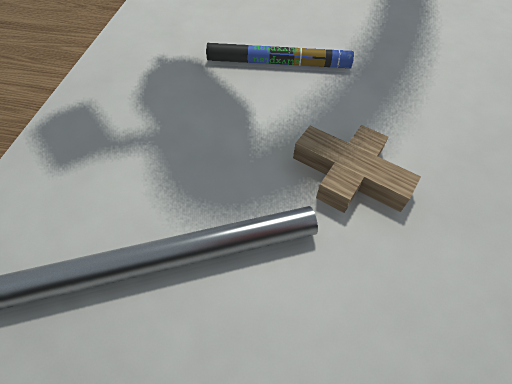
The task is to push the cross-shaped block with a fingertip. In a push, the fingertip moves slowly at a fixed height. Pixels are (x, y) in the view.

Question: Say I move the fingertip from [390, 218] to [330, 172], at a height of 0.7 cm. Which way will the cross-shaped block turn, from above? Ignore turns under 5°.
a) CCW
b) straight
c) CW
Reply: c
